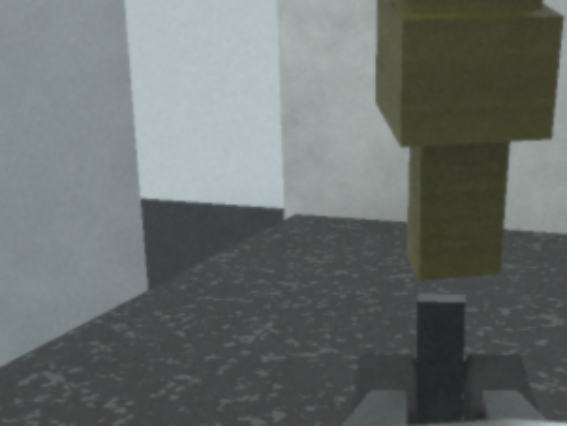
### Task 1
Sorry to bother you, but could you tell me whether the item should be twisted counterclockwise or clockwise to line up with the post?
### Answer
Clockwise
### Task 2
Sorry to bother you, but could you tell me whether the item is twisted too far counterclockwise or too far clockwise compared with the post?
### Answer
Counterclockwise
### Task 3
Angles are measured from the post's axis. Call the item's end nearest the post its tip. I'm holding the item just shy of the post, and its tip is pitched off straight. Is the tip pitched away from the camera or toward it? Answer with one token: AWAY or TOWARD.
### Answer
AWAY
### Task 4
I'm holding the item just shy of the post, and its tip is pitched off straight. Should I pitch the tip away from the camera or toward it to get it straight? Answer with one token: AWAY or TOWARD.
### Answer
TOWARD
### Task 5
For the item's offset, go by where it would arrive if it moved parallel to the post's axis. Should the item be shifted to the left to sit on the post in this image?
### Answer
Yes
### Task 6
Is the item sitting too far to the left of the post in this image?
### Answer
No
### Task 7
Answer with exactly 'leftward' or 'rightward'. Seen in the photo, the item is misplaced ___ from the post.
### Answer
rightward
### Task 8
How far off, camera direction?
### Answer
7.2 mm too close to the camera.
